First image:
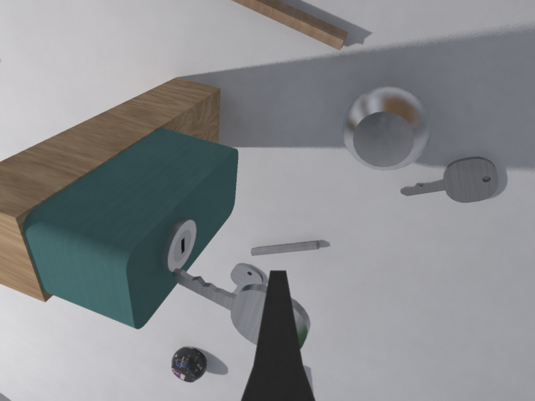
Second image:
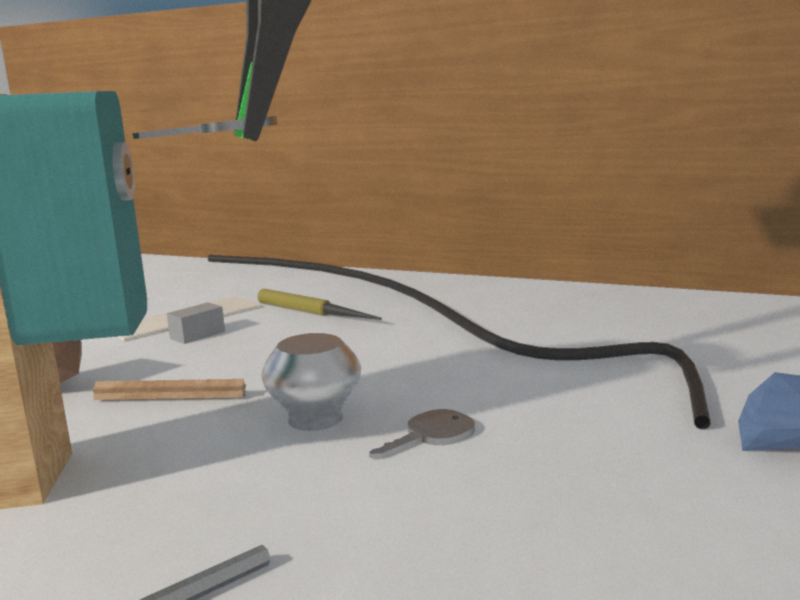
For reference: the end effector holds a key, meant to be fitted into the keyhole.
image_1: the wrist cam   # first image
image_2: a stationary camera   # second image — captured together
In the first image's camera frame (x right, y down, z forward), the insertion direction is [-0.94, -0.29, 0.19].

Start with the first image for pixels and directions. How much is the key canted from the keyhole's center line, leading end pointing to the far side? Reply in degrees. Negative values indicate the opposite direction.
-1.9
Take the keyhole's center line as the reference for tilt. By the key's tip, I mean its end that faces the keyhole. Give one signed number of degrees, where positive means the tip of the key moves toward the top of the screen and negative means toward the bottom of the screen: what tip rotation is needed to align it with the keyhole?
-6.5
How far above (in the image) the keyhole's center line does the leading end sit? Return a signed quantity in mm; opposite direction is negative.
-10
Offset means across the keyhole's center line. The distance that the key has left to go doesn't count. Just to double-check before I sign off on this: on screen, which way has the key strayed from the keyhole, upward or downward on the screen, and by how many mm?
Downward, 10 mm
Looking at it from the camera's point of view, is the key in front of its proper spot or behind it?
front
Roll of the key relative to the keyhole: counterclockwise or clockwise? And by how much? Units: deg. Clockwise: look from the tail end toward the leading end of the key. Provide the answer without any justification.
1.6 degrees clockwise
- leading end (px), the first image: [174, 271]
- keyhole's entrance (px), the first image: [182, 245]
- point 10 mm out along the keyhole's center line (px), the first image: [206, 254]
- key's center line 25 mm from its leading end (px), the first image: [235, 303]
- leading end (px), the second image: [133, 136]
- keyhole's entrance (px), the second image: [128, 171]
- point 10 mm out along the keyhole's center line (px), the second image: [156, 169]
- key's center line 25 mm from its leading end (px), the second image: [203, 128]
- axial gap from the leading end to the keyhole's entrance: 4 mm
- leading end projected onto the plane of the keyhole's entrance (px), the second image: [122, 136]
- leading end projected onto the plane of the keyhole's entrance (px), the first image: [164, 268]
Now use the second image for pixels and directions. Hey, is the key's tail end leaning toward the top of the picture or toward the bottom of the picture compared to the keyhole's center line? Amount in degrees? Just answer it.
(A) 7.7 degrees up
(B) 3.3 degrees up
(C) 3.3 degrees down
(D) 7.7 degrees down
B
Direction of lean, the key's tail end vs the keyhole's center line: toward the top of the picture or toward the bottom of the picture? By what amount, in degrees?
3.3 degrees up
